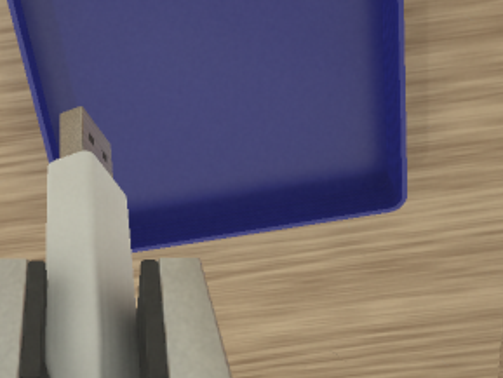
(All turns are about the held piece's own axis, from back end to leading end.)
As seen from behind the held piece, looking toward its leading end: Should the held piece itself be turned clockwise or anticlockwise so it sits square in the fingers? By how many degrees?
clockwise, 26.5°
